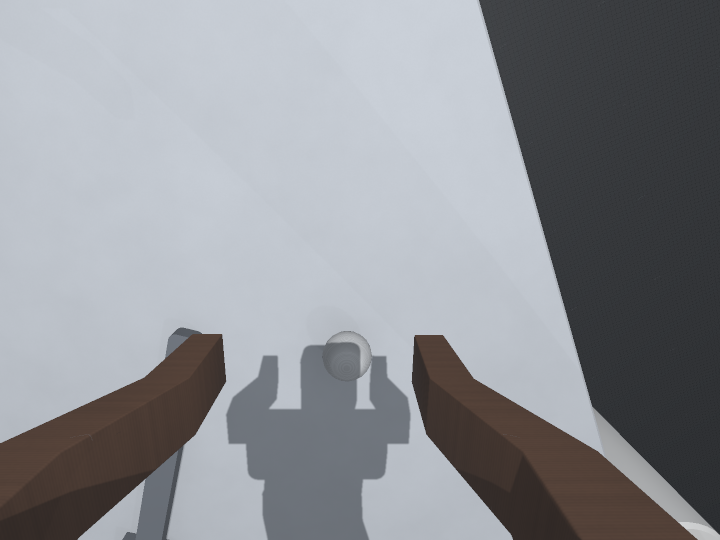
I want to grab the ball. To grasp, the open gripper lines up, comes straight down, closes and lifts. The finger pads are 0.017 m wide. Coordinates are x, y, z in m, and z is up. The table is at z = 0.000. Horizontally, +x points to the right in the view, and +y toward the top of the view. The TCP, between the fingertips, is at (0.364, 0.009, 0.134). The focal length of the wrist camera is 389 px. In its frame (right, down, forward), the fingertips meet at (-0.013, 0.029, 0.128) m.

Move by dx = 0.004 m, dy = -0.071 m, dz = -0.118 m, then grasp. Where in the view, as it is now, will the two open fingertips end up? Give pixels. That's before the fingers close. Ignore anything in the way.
(295, 369) and (388, 369)

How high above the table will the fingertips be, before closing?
0.016 m

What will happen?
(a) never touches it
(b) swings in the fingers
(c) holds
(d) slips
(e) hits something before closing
c
